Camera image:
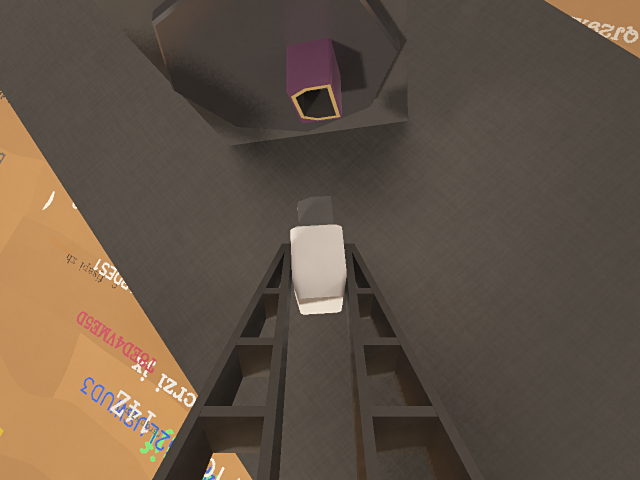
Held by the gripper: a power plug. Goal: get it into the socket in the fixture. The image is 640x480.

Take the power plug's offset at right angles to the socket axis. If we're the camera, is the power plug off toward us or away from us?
away from us
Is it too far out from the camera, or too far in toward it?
Too far out from the camera, 7.7 mm.
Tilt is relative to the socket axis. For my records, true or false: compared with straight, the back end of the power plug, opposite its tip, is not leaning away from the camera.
True
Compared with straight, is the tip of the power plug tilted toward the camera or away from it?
The tip is tilted 12° away from the camera.
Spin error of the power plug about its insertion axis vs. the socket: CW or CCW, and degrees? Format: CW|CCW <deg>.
CW 13
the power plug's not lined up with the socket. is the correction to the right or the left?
to the right
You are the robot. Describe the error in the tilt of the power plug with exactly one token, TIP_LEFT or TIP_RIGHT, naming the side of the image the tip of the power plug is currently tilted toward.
TIP_LEFT
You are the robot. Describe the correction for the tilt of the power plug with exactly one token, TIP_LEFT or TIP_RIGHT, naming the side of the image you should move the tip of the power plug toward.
TIP_RIGHT
